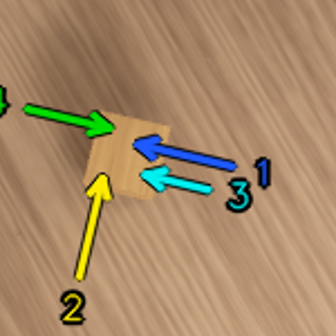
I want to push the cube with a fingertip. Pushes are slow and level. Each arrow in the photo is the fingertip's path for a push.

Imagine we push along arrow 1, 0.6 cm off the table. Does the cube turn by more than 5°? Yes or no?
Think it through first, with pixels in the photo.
The push goes from [232, 166] to [137, 144].
In the photo, it goes mostly left.
The center of mass is at [125, 157].
The push's line passes above the center of mass.
Pushing left, above the center of mass, turns it counterclockwise.
Answer: Yes
